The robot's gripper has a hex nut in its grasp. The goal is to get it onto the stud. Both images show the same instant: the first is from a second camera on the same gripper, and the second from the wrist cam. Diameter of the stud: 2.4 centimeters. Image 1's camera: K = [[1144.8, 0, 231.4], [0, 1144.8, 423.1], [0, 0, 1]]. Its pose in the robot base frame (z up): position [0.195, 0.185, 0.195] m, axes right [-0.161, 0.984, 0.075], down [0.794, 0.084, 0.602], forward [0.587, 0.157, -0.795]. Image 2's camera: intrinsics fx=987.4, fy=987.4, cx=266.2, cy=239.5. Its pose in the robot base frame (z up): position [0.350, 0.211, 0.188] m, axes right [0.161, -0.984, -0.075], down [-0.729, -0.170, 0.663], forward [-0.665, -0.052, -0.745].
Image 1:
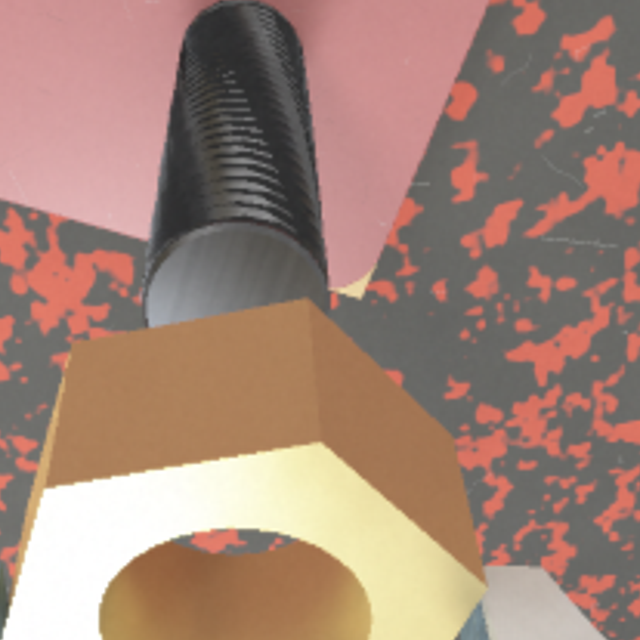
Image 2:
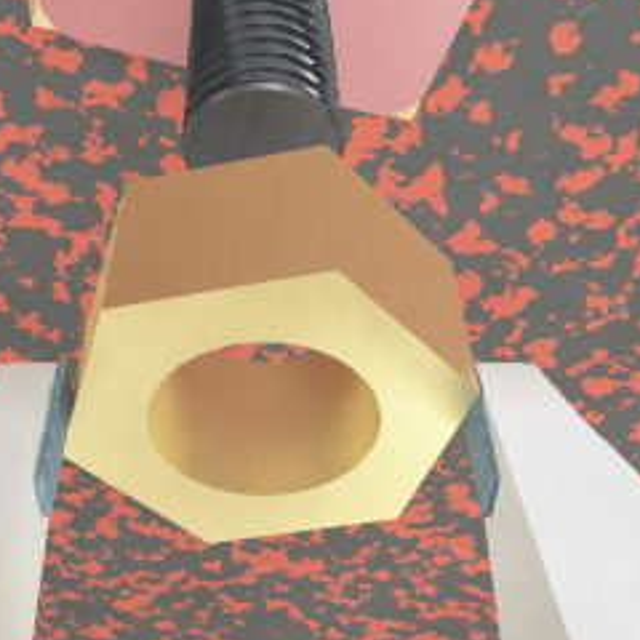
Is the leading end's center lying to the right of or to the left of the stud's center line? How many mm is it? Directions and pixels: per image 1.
0.2 mm right

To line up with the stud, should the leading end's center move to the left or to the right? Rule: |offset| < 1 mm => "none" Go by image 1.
none

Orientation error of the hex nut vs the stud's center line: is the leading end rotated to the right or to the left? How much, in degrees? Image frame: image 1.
1 degree left

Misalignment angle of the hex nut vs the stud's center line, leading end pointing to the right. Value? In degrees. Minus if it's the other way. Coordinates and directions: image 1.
-1

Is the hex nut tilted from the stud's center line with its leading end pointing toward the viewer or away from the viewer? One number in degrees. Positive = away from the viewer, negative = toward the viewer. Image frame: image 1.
-4

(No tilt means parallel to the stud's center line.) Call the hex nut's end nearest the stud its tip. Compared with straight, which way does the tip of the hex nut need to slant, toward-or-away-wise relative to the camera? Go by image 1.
Away from the camera

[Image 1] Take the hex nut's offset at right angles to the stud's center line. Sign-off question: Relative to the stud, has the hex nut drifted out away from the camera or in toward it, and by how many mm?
Out away from the camera, 2.0 mm

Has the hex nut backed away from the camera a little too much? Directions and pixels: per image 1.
Yes
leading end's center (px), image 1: (234, 471)
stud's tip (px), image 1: (235, 311)
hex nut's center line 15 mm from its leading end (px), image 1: (234, 580)
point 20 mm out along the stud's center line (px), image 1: (233, 404)
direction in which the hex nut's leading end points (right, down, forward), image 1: [0.00, -0.63, 0.77]
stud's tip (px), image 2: (263, 152)
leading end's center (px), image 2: (264, 291)
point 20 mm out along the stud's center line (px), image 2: (265, 250)
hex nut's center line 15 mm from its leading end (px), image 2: (264, 385)
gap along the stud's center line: 29.1 mm
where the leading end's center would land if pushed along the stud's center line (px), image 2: (261, 141)
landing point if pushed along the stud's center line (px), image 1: (237, 325)

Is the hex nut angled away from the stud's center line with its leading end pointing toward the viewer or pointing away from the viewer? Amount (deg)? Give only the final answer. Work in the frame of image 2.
4 degrees away
